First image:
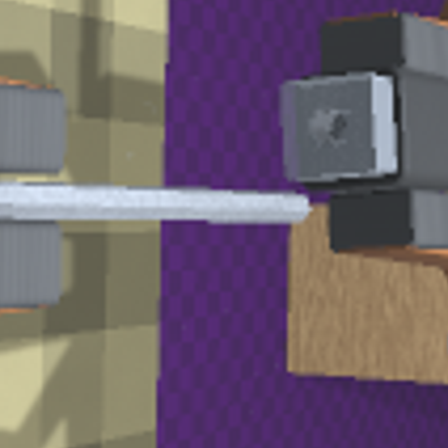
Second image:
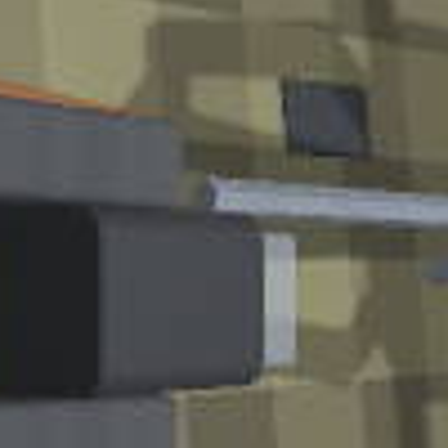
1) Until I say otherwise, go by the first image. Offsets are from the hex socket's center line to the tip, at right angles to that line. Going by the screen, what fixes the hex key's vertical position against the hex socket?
Bring it higher

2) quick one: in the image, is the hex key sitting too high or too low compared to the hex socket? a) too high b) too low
b

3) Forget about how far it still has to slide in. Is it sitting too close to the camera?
No

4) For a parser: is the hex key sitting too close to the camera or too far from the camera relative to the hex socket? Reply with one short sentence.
It is too far from the camera.

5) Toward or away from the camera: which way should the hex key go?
Toward the camera
